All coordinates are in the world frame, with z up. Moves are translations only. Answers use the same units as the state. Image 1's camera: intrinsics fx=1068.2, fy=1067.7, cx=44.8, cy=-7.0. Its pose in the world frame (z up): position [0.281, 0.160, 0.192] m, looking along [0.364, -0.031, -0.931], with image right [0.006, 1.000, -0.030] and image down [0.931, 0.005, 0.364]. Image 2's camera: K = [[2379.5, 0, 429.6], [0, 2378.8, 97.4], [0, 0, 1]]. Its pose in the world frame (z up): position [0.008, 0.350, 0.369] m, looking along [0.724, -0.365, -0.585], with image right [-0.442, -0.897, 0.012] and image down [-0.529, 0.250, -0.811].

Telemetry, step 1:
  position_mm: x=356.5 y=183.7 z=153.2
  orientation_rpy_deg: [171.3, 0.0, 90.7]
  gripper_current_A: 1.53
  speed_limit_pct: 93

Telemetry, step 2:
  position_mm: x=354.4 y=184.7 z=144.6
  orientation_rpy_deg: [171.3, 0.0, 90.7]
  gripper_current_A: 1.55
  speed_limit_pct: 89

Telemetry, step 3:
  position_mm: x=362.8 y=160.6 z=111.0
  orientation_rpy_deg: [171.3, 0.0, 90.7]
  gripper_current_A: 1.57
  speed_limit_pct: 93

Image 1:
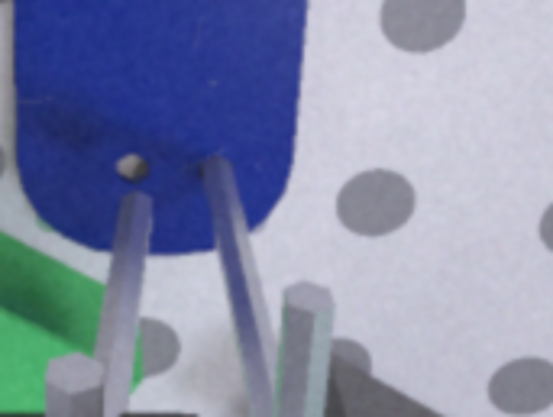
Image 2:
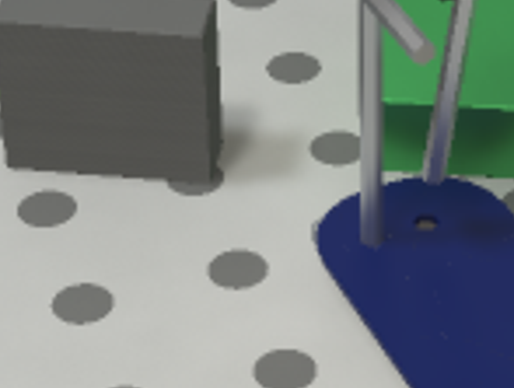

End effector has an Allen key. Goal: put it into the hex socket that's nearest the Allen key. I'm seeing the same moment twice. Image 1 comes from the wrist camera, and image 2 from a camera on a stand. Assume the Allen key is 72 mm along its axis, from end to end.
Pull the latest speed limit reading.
93%
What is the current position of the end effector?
x=362.8 y=160.6 z=111.0
